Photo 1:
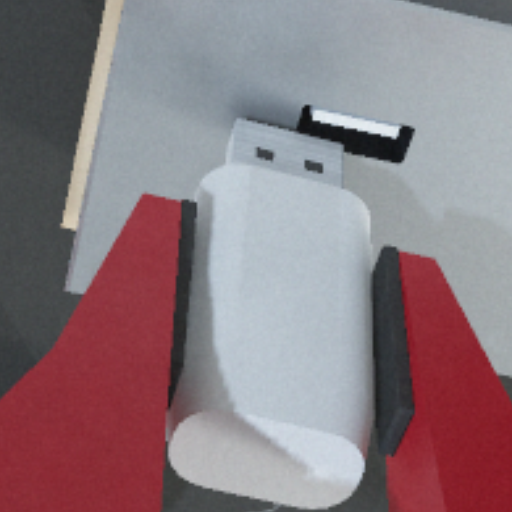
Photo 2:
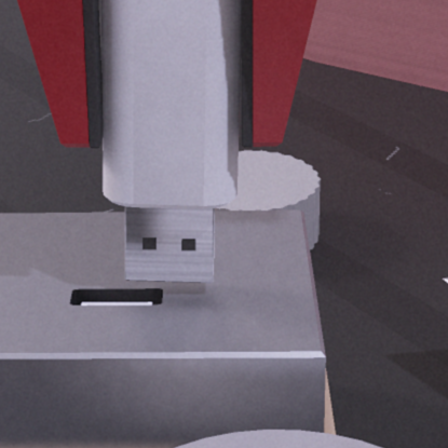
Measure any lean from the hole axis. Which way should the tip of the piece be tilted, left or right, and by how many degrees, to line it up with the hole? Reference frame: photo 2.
Right, 2 degrees
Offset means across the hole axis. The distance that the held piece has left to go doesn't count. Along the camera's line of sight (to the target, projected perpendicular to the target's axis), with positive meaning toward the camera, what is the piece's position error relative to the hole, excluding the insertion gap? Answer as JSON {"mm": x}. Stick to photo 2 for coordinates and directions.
{"mm": -2}
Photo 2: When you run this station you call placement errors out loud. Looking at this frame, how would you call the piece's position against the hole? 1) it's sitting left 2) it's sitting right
2
